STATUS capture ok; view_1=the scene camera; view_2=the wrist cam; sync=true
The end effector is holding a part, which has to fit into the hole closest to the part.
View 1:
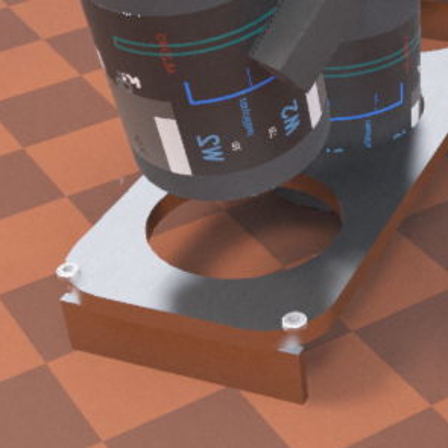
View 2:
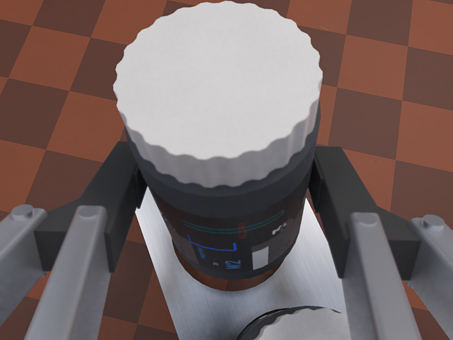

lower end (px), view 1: [233, 137]
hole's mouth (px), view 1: [244, 219]
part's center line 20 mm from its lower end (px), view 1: [216, 73]
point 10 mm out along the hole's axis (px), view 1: [240, 187]
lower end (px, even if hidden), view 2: [234, 217]
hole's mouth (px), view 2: [231, 229]
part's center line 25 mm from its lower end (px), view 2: [231, 186]
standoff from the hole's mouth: 24.1 mm
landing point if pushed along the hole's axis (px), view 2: [233, 230]
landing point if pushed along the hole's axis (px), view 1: [242, 217]

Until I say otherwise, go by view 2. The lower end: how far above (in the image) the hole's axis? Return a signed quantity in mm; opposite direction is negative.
-0.4

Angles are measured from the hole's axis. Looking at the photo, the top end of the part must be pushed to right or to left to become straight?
right

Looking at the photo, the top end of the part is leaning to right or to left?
left

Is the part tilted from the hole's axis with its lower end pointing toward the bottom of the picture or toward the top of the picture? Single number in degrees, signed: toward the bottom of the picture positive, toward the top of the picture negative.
+10.8

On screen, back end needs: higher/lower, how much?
Lower, 10.8°

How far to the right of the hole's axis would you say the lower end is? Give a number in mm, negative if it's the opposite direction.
+1.1

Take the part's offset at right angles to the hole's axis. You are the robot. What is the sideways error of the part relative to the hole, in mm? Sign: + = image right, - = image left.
+1.1 mm
